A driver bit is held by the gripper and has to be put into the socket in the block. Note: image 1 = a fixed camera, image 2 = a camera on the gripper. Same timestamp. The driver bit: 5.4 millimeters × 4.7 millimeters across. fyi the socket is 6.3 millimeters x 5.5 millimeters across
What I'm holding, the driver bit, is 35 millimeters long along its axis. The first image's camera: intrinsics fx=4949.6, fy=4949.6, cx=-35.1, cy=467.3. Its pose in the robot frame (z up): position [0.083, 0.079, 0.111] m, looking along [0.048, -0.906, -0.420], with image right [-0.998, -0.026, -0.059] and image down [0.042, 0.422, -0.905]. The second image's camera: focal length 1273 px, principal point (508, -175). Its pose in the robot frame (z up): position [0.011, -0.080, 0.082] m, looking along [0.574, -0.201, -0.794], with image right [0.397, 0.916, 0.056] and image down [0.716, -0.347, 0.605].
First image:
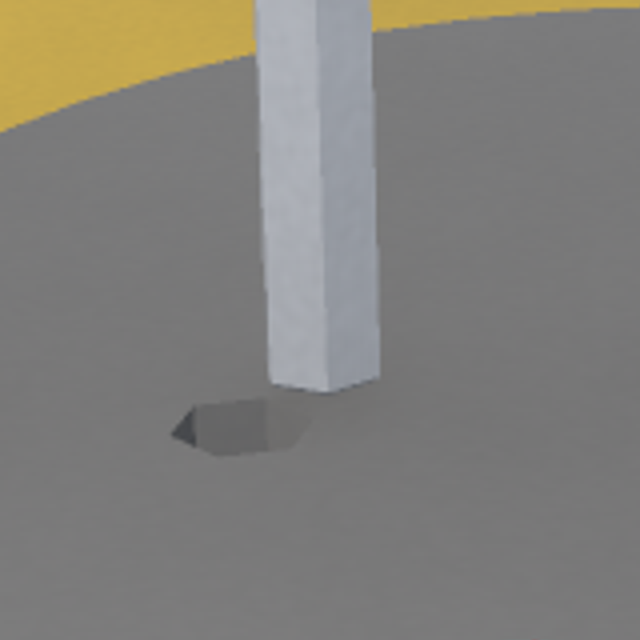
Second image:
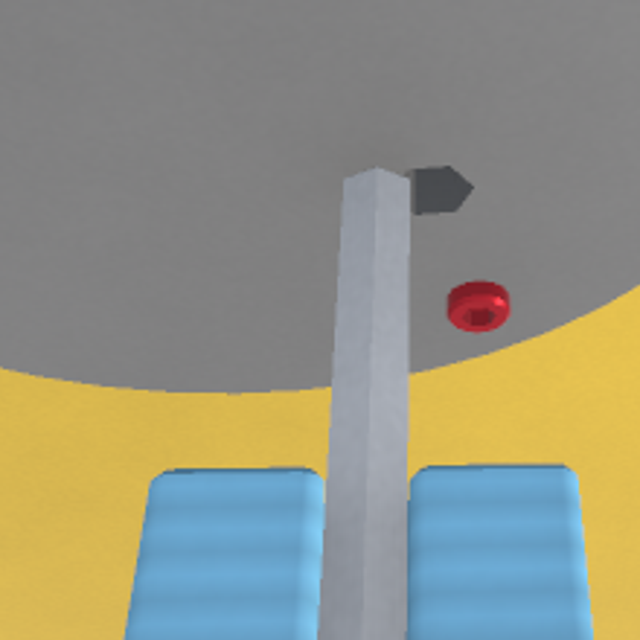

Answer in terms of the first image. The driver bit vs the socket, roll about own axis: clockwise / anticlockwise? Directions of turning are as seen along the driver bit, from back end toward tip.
anticlockwise
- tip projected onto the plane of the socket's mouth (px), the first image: (323, 397)
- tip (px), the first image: (323, 373)
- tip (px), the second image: (376, 187)
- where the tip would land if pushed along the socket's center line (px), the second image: (377, 174)
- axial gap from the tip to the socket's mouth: 1.1 mm
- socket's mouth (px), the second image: (432, 190)

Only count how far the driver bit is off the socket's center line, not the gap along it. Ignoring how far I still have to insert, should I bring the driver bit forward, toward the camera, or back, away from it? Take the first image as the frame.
I should bring it forward.

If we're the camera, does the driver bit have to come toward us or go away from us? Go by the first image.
toward us
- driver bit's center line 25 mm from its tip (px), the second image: (364, 554)
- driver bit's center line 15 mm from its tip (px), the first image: (313, 45)
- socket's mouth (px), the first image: (242, 427)
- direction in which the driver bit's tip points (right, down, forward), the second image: [-0.06, -0.61, 0.79]

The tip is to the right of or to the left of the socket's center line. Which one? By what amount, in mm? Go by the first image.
right, 3.5 mm

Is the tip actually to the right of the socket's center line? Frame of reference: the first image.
yes

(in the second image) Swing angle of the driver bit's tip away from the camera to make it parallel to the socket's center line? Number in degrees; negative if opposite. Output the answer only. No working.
0
